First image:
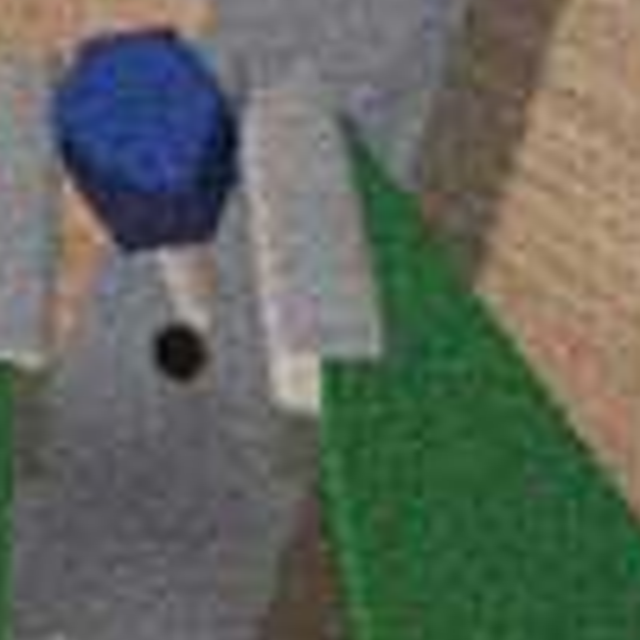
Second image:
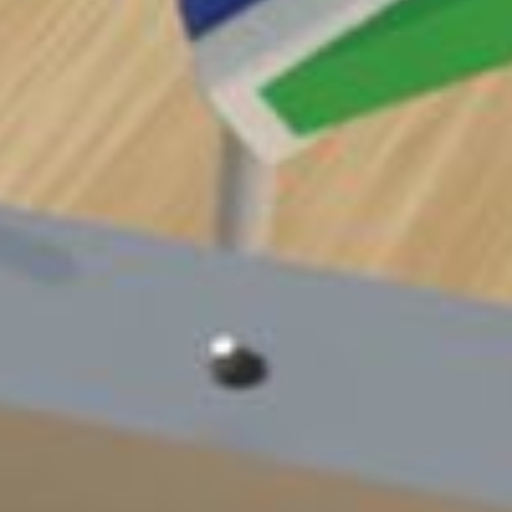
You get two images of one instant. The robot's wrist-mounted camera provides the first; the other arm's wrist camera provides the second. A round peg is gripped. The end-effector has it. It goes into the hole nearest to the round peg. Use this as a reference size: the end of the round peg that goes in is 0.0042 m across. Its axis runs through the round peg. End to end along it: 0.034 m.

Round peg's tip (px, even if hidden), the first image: x=201, y=293
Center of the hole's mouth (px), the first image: x=180, y=348
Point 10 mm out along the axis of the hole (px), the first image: x=183, y=305
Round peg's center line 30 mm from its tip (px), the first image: x=144, y=129
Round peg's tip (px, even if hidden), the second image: x=239, y=237
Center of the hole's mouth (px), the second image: x=238, y=364
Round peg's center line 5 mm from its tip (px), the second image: x=243, y=194
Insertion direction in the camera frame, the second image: [-0.06, 0.67, 0.74]
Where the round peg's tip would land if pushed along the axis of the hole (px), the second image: x=233, y=352
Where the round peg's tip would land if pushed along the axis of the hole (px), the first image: x=196, y=347

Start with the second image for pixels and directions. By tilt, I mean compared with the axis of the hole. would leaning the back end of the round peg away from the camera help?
yes

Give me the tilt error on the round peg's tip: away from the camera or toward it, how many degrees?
Away from the camera, 9°
